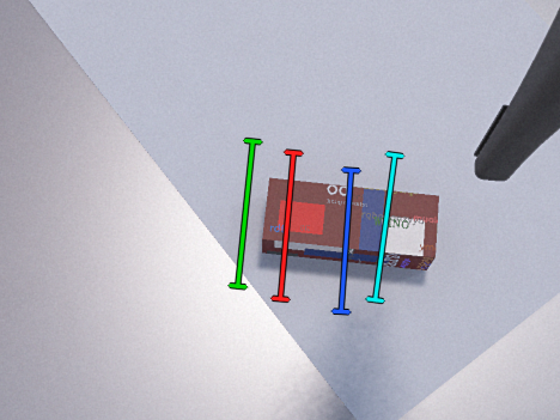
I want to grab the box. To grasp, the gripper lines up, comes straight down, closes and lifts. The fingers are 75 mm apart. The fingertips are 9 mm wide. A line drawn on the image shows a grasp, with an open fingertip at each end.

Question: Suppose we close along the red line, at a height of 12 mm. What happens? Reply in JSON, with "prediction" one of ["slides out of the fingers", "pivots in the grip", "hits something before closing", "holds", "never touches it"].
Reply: {"prediction": "holds"}
